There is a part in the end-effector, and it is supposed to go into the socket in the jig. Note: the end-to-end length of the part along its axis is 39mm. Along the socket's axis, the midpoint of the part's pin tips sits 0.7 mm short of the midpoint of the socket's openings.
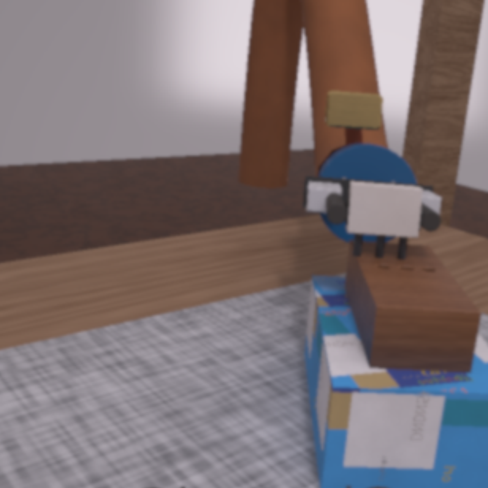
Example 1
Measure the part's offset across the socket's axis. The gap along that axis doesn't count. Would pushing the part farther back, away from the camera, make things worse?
Yes
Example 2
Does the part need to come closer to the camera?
Yes.
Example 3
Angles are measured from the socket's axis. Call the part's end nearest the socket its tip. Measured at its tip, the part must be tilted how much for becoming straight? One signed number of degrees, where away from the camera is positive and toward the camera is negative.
+6.9°
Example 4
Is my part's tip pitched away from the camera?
No.
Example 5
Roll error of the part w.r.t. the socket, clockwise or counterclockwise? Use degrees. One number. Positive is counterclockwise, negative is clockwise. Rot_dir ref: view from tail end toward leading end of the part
-4.5
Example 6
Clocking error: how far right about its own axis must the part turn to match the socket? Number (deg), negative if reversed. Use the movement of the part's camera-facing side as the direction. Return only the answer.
4.5
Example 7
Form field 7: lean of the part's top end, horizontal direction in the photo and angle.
Left, 2.0°
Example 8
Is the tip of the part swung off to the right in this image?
Yes.
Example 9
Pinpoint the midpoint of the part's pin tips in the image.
(379, 257)
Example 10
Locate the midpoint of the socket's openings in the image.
(406, 267)
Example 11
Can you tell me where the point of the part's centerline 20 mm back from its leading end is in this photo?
(382, 220)
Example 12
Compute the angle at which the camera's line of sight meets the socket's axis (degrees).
71.9 degrees
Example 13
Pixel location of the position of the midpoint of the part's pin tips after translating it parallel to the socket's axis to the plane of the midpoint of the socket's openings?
(379, 258)
